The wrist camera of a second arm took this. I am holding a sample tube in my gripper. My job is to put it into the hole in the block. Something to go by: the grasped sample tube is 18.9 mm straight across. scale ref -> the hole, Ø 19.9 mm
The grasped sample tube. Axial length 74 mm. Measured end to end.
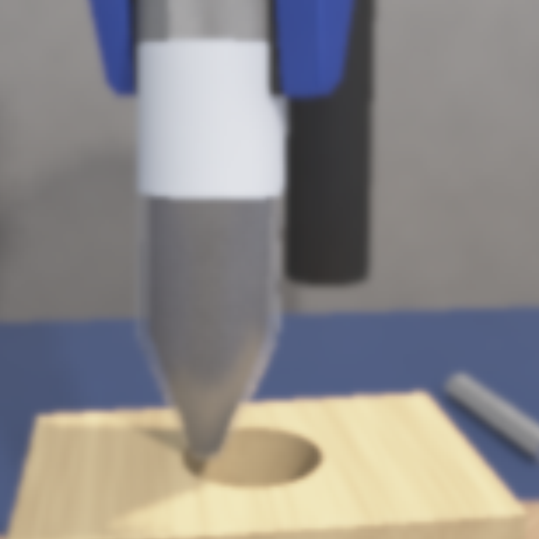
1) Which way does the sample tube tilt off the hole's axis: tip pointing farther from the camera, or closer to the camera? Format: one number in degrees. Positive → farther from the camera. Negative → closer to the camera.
-4

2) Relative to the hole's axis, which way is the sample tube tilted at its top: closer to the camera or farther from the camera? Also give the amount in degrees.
4° farther

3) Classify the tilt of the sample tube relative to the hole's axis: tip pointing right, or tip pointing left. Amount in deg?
3° left

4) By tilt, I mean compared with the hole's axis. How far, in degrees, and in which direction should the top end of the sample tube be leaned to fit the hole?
3° to the left

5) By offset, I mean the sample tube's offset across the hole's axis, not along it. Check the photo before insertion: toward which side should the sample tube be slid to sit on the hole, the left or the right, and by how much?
The right, 7 mm

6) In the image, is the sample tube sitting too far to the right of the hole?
No

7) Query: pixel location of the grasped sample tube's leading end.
(205,454)

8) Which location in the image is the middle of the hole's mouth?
(252,455)

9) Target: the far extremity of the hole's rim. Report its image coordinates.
(249,427)

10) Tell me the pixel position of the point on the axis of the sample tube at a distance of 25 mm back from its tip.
(208,280)

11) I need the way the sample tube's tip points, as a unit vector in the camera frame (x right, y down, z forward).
[-0.01, 0.97, 0.23]

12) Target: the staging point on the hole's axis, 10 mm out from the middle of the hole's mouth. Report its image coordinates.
(250,389)

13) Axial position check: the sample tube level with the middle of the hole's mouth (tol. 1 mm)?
yes

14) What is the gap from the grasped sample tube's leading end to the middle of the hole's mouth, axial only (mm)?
0

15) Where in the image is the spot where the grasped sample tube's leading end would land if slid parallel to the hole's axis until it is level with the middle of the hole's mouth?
(205,456)
